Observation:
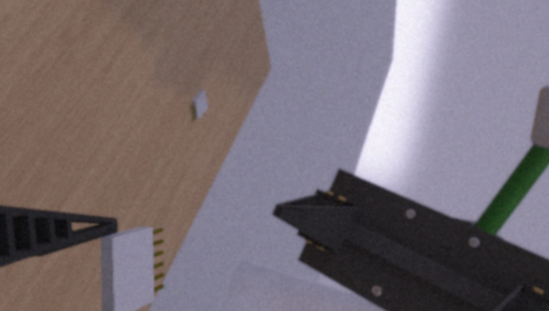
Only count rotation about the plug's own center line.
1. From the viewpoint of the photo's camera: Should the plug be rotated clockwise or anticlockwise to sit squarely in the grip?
anticlockwise
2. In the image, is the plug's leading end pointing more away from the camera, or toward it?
away
